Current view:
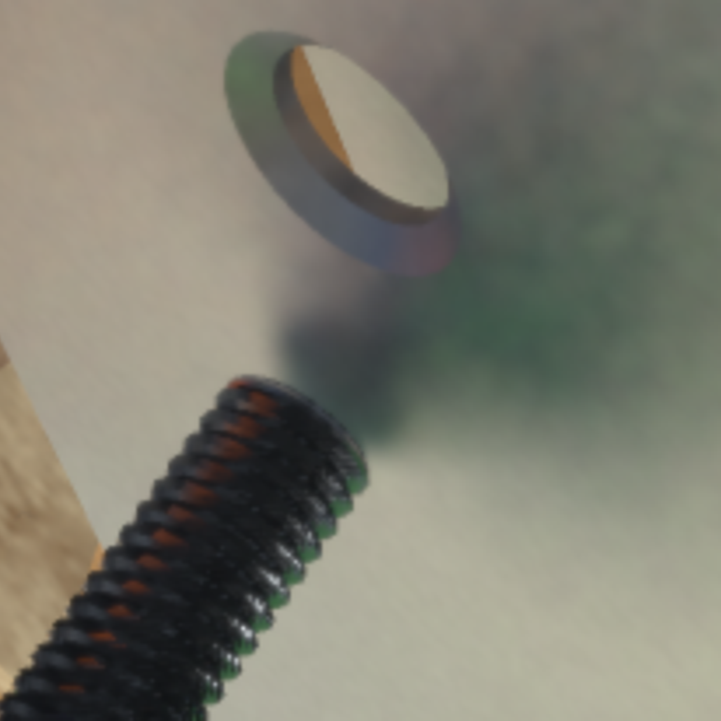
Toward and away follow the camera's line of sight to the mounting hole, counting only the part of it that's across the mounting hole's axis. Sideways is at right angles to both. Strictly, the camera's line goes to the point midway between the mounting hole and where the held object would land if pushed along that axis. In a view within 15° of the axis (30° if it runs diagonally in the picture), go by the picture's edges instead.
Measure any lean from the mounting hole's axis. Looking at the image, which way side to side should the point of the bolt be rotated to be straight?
Right
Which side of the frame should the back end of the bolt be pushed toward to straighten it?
Left
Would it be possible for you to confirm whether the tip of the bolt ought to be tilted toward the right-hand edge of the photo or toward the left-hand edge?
It ought to be tilted toward the right-hand edge.
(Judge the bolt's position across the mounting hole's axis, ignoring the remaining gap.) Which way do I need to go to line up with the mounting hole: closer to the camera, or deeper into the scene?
Closer to the camera.
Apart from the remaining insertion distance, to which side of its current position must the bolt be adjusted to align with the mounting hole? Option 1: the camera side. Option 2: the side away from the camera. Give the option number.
1
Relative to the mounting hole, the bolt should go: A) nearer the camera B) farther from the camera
A
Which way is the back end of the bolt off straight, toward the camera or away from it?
Away from the camera, by 4°.
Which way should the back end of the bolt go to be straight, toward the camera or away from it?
Toward the camera, by 4°.
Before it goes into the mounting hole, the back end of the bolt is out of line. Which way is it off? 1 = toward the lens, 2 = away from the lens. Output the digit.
2
